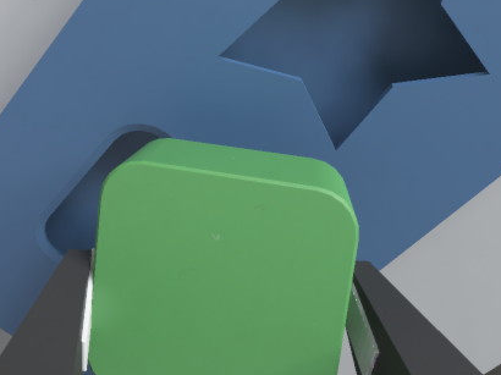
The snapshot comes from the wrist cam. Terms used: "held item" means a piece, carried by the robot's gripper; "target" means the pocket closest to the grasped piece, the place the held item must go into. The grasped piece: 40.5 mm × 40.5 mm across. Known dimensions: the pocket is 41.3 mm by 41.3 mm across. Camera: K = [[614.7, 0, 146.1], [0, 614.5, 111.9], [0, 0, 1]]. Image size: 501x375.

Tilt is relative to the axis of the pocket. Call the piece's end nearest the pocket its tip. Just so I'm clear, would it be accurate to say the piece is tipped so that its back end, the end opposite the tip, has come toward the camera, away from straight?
Yes

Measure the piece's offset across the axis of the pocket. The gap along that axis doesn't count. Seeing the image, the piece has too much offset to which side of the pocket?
The right

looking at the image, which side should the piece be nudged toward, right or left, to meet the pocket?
left

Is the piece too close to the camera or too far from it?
Too close

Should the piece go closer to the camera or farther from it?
Farther

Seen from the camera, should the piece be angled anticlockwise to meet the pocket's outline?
No

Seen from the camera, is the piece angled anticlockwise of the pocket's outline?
Yes

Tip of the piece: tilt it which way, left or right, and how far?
7.5° to the left

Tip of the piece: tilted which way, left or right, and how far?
7.5° to the right
